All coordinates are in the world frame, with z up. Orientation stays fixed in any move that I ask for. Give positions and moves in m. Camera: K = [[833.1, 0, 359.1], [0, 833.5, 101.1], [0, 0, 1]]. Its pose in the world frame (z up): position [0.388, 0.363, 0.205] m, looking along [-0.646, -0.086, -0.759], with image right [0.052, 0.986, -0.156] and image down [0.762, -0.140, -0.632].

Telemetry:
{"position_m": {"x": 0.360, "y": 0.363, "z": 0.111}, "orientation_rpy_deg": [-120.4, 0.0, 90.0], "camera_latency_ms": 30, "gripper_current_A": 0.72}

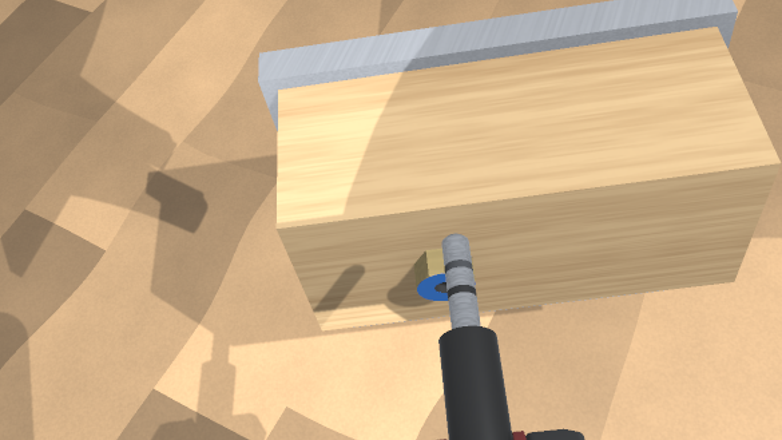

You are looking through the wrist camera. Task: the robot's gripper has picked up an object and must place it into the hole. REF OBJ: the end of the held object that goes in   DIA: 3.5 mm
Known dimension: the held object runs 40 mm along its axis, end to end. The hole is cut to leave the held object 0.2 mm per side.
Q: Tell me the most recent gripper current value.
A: 0.72 A

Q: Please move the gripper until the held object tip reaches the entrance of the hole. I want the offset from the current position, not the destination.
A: {"x": -0.008, "y": -0.002, "z": -0.029}

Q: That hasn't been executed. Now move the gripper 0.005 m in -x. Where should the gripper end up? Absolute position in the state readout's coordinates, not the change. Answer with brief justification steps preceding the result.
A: Now at {"x": 0.360, "y": 0.363, "z": 0.111}
Move by {"x": -0.005, "y": 0.000, "z": 0.000}
x: 0.360 - 0.005 = 0.355
y: 0.363 + 0.000 = 0.363
z: 0.111 + 0.000 = 0.111
=> {"x": 0.355, "y": 0.363, "z": 0.111}
